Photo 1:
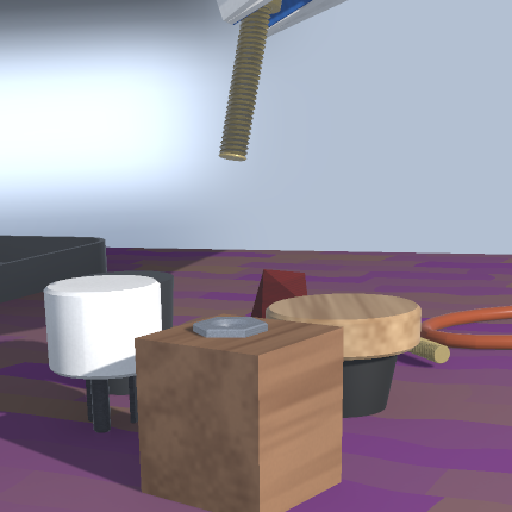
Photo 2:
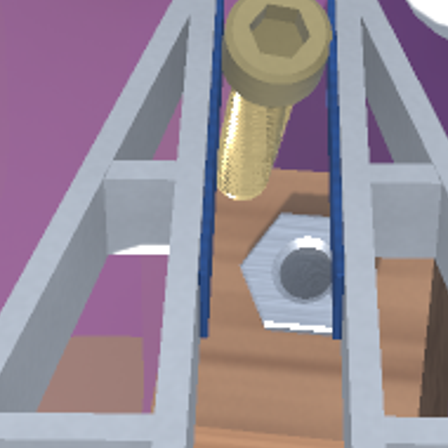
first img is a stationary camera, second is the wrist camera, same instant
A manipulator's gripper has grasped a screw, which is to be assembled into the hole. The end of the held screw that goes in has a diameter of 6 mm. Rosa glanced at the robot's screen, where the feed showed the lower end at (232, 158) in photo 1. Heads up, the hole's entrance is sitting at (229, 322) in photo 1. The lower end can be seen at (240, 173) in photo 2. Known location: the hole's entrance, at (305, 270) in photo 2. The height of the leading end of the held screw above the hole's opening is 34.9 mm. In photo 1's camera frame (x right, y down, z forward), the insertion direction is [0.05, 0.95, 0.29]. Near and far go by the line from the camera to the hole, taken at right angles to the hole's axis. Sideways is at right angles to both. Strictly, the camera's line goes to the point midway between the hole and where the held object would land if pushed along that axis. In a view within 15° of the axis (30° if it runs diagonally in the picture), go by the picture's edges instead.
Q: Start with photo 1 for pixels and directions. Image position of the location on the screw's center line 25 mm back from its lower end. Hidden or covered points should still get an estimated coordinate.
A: (253, 33)
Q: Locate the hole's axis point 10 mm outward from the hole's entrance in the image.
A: (229, 277)
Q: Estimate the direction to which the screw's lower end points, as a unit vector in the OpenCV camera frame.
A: [-0.15, 0.98, 0.12]
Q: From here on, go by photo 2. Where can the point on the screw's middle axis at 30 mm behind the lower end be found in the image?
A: (271, 59)
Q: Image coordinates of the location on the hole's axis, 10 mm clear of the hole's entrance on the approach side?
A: (293, 239)
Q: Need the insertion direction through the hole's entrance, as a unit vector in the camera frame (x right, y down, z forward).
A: [0.14, 0.54, 0.83]
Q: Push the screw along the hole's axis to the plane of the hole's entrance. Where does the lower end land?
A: (290, 289)
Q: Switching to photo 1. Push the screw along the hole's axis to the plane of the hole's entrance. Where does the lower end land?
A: (235, 325)
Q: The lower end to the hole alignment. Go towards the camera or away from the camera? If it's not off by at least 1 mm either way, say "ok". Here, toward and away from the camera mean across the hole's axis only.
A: away
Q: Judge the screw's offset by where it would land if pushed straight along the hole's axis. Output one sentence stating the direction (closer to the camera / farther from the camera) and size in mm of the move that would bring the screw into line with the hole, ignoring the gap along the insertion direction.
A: Move it 2.8 mm farther from the camera.
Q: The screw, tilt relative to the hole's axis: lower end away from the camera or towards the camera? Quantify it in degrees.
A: towards, 11 deg
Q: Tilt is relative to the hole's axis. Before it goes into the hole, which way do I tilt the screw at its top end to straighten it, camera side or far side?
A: Camera side
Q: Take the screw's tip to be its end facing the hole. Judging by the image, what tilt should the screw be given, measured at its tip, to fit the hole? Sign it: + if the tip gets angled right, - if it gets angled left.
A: 11°
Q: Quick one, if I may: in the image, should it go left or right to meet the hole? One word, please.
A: left
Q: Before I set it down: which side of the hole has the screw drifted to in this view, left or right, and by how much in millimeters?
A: Right, 1.1 millimeters
